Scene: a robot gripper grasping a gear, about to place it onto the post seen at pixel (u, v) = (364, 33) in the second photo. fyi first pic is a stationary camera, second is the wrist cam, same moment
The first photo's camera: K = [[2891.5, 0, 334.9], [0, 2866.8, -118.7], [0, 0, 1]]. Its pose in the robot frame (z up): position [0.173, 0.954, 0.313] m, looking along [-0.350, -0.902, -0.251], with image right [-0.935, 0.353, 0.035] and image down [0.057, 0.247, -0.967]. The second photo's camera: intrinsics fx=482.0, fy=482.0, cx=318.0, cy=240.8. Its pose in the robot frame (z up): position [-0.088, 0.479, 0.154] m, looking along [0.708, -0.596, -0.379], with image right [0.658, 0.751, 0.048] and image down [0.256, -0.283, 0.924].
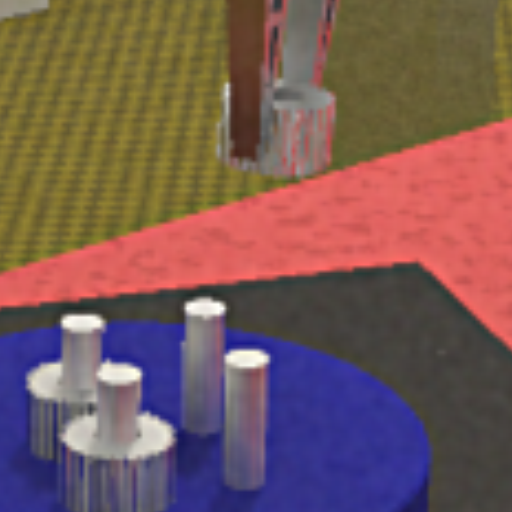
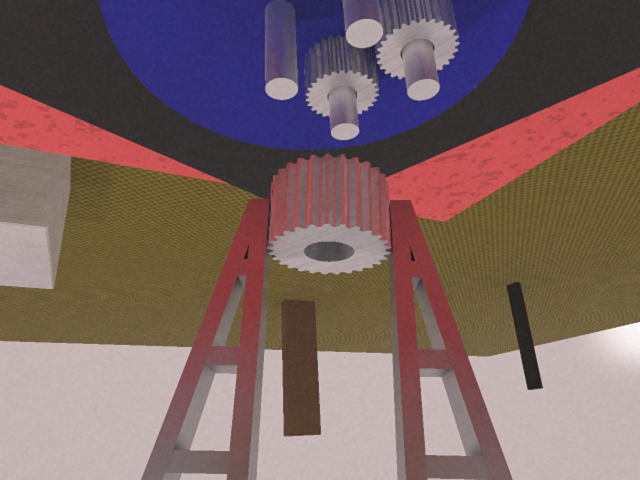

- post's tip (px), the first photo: [246, 358]
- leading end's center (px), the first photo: [272, 159]
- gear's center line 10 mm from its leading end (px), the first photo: [277, 113]
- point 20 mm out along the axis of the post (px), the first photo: [249, 268]
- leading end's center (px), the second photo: [329, 187]
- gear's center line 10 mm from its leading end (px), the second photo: [329, 232]
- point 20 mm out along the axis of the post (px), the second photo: [372, 103]
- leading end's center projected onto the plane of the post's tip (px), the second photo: [319, 34]
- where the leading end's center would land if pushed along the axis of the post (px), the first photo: [267, 340]
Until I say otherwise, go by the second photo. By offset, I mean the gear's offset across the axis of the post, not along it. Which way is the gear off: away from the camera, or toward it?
toward
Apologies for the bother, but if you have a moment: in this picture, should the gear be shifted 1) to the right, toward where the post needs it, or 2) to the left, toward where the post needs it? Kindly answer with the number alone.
1
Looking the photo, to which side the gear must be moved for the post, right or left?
Right
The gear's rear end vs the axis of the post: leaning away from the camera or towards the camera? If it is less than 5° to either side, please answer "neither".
neither
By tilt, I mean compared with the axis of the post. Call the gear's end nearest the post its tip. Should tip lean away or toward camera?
toward
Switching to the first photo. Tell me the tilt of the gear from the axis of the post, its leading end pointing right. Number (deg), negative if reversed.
-4
